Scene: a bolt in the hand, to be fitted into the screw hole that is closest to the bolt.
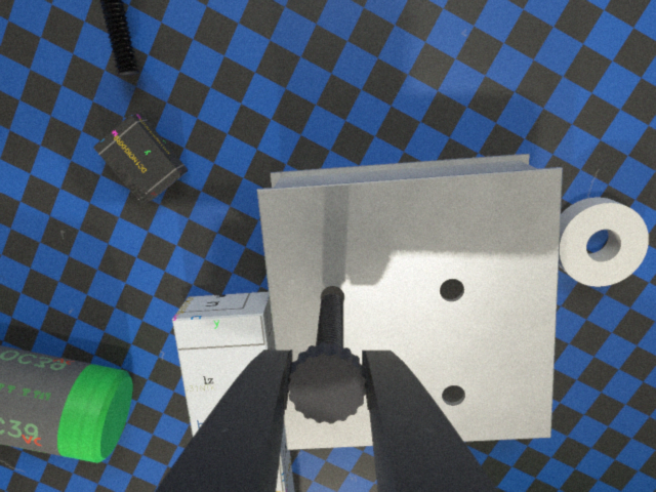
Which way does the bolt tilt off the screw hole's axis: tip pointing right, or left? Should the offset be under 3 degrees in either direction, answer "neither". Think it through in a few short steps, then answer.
Tip at x=332, y=303
50 mm back along its center line: x=327, y=382
If it were straight, that would be at x=327, y=382
The difference has a component of 0.0 px right
At about 4.06 px/mm, that's 0.0 / 4.06 = 0.0 mm
Its rear end leans asin(0.0 / 50) = 0° that way
Answer: neither

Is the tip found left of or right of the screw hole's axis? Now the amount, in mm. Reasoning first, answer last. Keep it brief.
Tip at x=332, y=303, screw hole at x=332, y=297
Gap along the axis ≈ 3.2 mm
Pushed straight in, it lands at x=332, y=299
Its miss has a component of 0.1 px left
Scale that way ≈ 2.95 px/mm
Offset = 0.1 / 2.95 = 0.0 mm
Answer: 0.0 mm

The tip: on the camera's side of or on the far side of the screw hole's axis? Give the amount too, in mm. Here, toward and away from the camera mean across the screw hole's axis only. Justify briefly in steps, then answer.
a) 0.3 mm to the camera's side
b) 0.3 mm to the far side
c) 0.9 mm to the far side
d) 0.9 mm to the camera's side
Tip at x=332, y=303, screw hole at x=332, y=297
Gap along the axis ≈ 3.2 mm
Pushed straight in, it lands at x=332, y=299
Its miss has a component of 2.5 px away from the camera
Scale that way ≈ 2.75 px/mm
Offset = 2.5 / 2.75 = 0.9 mm
Answer: c
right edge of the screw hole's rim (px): x=345, y=298
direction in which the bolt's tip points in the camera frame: [0.03, -0.29, 0.96]
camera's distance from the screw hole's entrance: 18.8 cm
